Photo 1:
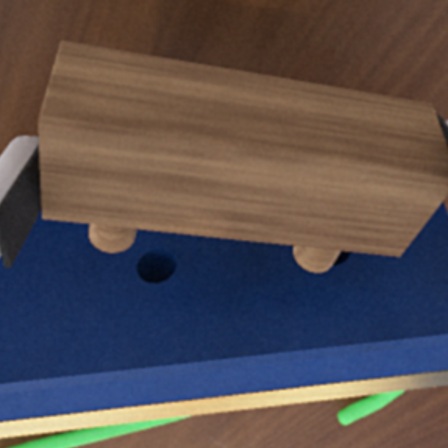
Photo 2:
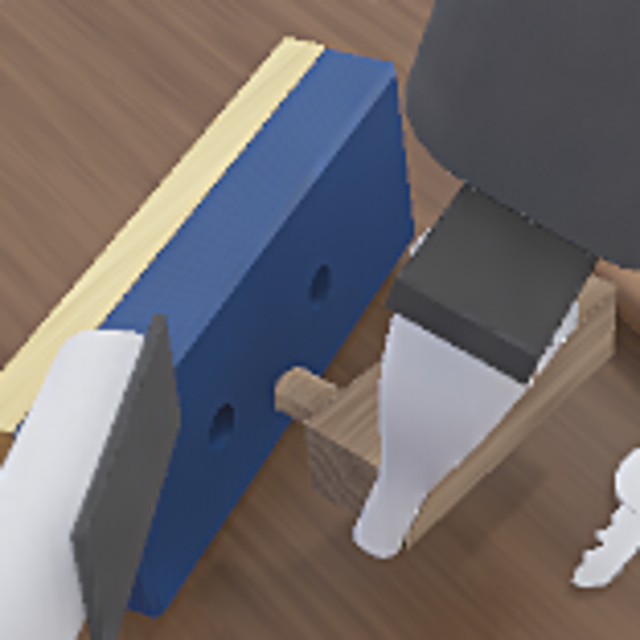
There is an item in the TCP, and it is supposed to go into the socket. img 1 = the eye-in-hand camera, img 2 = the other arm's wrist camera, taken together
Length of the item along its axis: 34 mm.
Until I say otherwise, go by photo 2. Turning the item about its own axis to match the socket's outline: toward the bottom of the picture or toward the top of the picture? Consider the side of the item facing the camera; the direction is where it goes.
down
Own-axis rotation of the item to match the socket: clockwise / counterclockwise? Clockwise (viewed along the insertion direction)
counterclockwise
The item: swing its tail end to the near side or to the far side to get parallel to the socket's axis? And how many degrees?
9 degrees to the far side
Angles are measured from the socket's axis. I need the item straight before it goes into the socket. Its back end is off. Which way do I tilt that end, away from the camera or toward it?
Away from the camera.
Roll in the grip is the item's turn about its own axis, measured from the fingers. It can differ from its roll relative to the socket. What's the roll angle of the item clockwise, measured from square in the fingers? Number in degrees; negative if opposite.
0
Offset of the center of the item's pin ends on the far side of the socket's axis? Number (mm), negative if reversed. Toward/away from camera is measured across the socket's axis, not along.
-2
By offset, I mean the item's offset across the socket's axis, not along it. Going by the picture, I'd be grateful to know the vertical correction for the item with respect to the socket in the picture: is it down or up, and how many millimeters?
Down, 9 mm
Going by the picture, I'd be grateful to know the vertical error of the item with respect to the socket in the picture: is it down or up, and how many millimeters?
Up, 9 mm
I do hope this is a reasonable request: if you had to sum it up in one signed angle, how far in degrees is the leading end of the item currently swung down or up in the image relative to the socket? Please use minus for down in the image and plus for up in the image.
+12°
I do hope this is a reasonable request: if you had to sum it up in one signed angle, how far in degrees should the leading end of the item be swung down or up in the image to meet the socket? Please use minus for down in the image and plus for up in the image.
-12°
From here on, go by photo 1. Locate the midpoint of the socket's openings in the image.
(244, 257)
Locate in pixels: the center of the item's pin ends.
(216, 246)
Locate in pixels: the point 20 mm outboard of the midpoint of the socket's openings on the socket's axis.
(242, 199)
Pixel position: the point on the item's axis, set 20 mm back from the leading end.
(240, 175)
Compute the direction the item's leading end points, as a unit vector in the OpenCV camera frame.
[-0.24, 0.64, 0.73]
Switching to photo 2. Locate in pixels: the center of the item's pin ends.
(360, 328)
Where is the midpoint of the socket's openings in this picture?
(273, 354)
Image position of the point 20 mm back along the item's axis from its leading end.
(449, 376)
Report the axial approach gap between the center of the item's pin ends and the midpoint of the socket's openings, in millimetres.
16
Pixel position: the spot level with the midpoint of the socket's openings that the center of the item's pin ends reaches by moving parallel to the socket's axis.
(281, 307)
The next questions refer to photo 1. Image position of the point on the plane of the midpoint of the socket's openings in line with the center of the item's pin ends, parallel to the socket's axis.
(221, 288)
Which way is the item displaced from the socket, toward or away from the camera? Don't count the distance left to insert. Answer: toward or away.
toward
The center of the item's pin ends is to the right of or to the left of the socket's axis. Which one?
left
